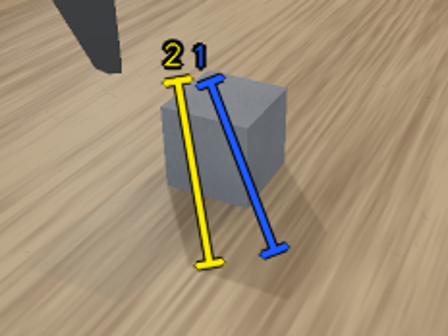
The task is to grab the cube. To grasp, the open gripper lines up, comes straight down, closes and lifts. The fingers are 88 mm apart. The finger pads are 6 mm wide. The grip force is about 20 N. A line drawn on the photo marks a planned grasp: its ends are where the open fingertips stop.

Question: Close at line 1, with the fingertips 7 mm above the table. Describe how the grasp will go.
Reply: It's held firmly, and lifts cleanly.
